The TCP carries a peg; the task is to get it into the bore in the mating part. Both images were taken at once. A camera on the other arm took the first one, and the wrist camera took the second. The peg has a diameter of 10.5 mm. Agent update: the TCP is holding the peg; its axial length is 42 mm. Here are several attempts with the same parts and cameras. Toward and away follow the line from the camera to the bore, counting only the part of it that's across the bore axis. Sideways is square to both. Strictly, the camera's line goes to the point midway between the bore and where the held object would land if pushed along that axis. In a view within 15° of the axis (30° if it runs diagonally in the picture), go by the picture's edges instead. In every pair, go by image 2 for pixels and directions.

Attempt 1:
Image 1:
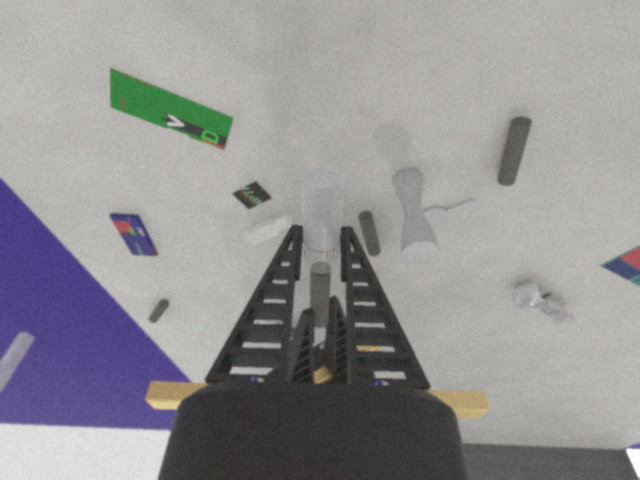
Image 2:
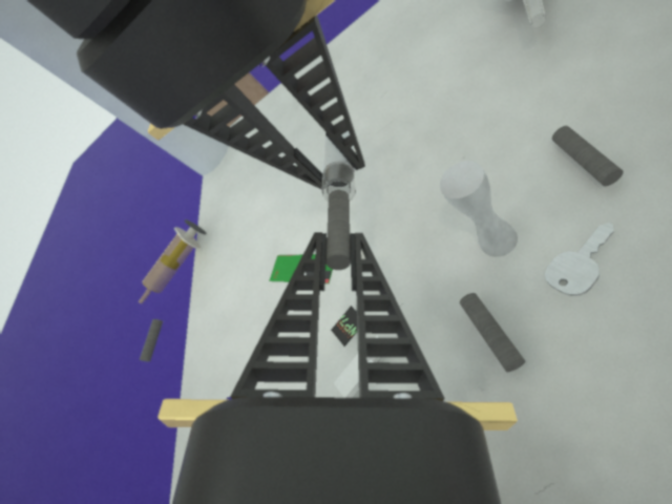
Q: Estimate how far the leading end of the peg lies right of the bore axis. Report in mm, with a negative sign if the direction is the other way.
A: 0.0
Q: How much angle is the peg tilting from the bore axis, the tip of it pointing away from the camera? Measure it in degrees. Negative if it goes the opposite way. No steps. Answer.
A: 0
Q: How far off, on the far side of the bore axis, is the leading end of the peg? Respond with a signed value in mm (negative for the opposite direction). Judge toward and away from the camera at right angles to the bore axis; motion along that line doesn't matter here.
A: 0.0
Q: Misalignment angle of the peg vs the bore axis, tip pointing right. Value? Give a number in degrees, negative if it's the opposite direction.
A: 0
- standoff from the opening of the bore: 4.7 mm

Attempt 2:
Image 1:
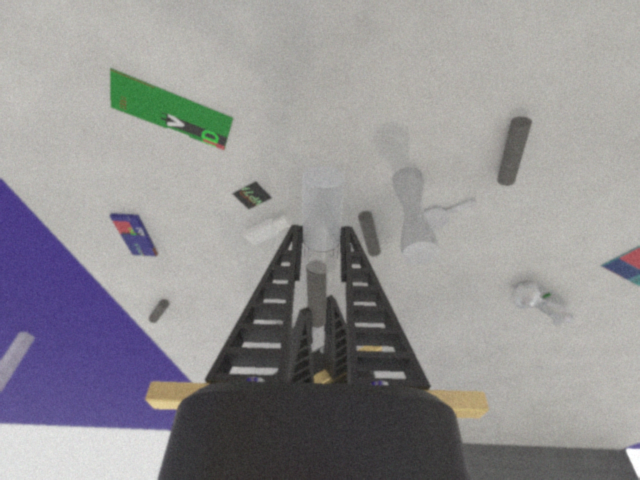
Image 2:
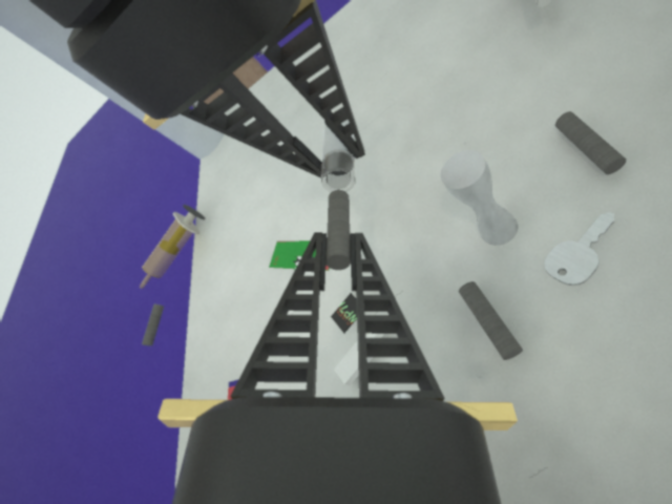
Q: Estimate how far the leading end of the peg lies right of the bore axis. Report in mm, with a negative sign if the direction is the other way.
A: 0.2
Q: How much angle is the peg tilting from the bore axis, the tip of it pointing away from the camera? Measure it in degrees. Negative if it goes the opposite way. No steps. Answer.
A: 3
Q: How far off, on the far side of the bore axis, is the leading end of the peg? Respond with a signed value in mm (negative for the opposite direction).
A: 4.4
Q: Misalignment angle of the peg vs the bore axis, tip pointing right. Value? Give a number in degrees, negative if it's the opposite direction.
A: 0
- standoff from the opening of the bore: 7.4 mm

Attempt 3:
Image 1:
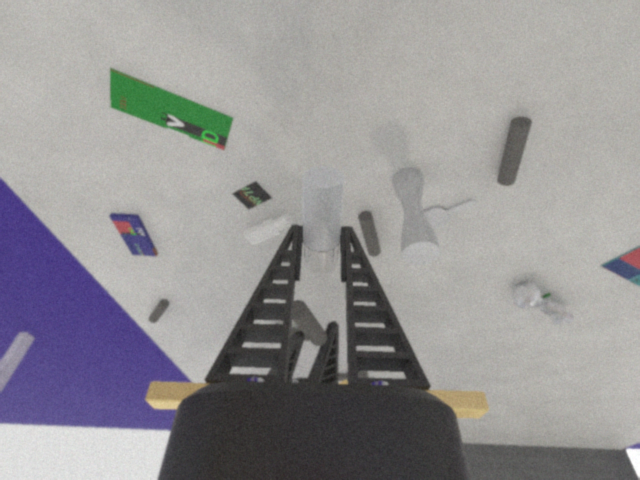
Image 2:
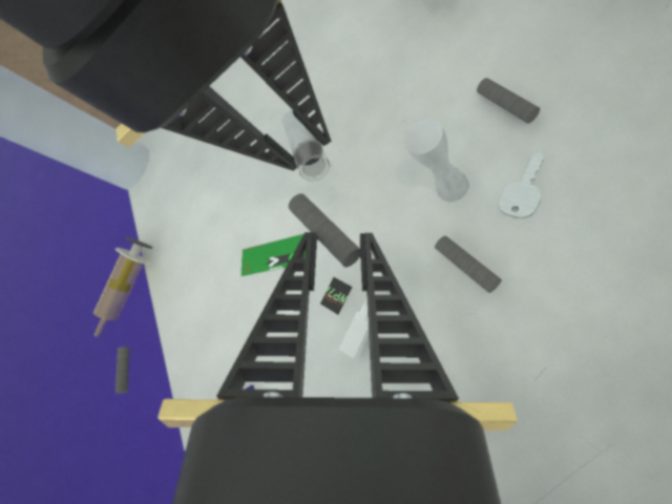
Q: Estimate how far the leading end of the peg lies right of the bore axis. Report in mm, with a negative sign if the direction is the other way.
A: -14.4
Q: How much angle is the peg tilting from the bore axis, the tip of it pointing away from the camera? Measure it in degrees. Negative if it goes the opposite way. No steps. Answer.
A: -8
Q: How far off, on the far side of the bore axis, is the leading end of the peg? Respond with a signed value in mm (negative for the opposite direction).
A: -4.9
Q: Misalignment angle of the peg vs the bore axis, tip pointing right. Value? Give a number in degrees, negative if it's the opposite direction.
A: -20
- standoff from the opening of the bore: 24.9 mm

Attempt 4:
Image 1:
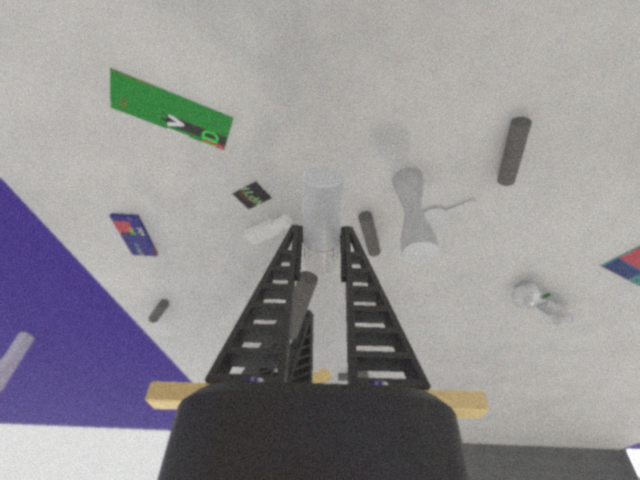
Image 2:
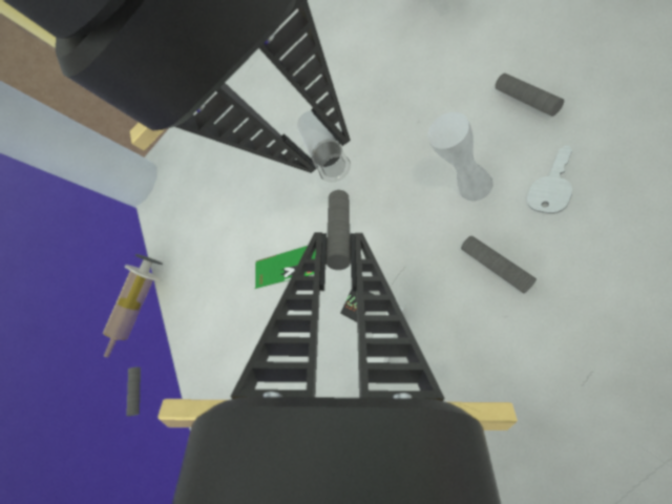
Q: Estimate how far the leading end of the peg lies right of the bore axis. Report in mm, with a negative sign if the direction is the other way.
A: -5.2
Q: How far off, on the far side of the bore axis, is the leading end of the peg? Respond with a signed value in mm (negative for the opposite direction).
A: 5.2
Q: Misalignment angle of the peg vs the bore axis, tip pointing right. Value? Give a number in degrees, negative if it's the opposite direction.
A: 17
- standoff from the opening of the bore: 15.1 mm

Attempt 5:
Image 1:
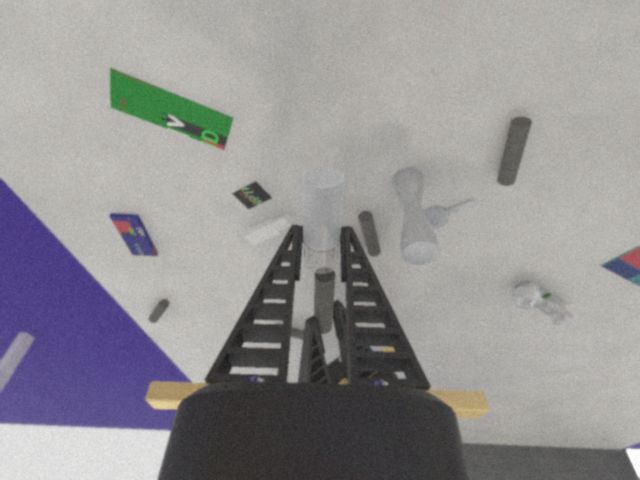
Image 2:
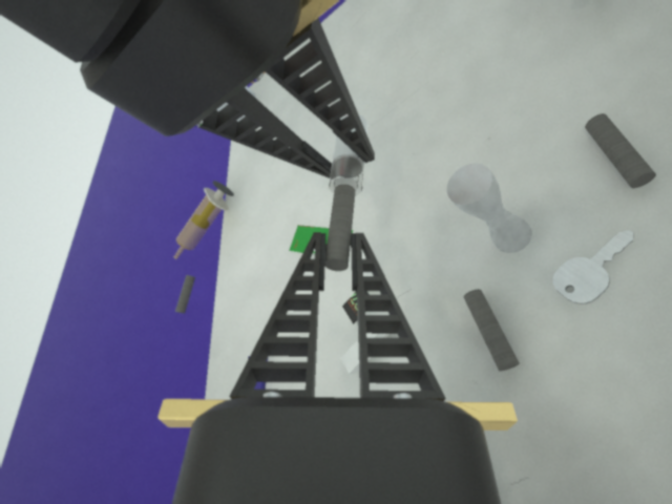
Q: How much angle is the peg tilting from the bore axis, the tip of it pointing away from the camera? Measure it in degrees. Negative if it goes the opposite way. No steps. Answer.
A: 0
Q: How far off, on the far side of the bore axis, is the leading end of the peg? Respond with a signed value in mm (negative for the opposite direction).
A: -3.6
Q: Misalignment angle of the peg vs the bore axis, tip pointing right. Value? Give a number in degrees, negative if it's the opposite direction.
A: 0
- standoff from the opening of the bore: 6.2 mm

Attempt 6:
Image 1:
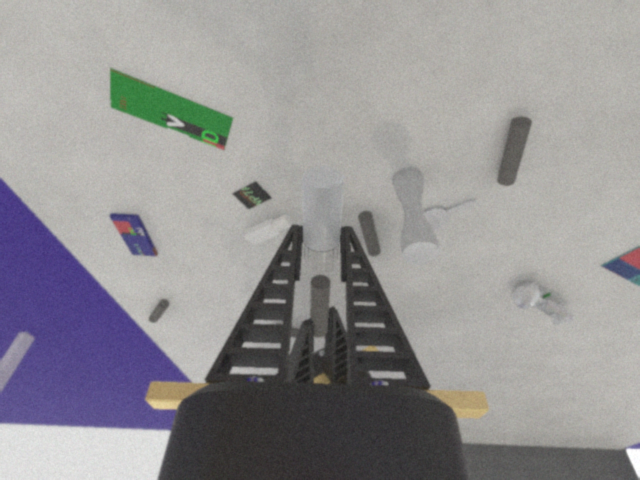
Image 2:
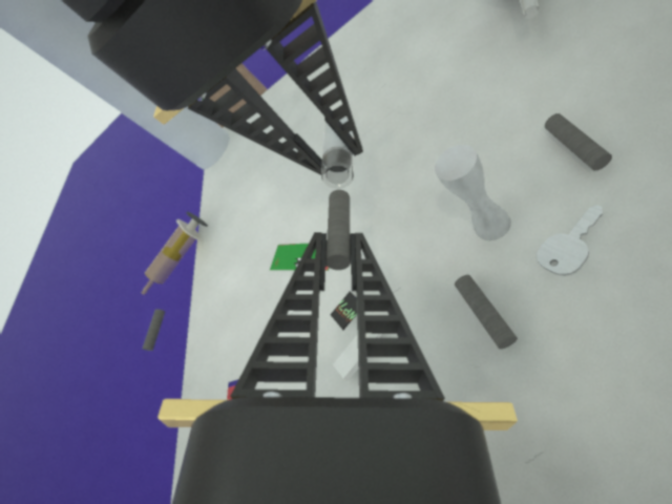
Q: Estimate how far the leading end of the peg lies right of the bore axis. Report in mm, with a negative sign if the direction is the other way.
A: 1.1
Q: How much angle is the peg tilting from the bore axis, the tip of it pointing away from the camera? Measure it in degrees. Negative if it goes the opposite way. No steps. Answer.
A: 0
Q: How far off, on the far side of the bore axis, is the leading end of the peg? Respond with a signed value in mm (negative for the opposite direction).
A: 1.2
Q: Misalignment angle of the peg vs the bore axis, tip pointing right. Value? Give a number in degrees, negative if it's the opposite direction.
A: 1
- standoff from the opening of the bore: 16.1 mm
